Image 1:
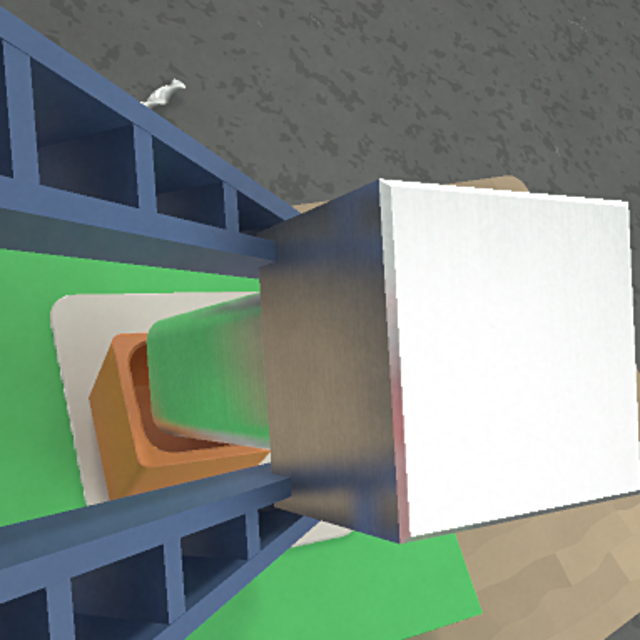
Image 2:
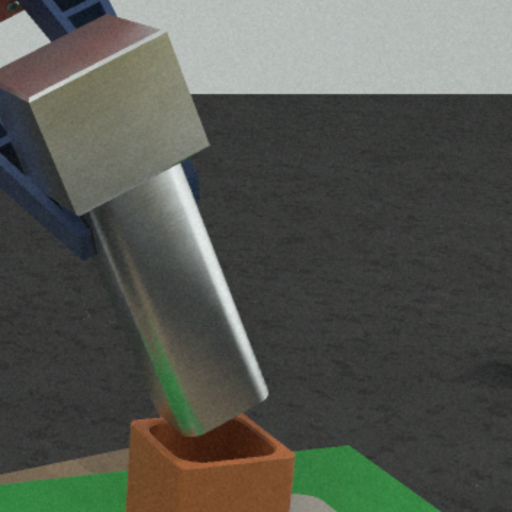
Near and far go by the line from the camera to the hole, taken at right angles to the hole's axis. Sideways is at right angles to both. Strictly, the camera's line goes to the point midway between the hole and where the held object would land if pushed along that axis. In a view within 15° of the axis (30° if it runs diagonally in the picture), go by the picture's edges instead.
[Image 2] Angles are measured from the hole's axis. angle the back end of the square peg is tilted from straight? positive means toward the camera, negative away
+11°
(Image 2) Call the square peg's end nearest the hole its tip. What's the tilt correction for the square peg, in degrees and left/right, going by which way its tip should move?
23° left
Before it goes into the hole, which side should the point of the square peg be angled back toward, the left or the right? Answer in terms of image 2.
It should be angled back toward the left.
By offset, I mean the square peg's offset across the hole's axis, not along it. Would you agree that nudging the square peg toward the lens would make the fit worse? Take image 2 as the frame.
No
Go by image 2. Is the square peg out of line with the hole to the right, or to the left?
left
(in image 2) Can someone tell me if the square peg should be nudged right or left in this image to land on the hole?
It should be nudged right.
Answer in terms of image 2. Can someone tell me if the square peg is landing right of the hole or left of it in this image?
It's landing left of it.
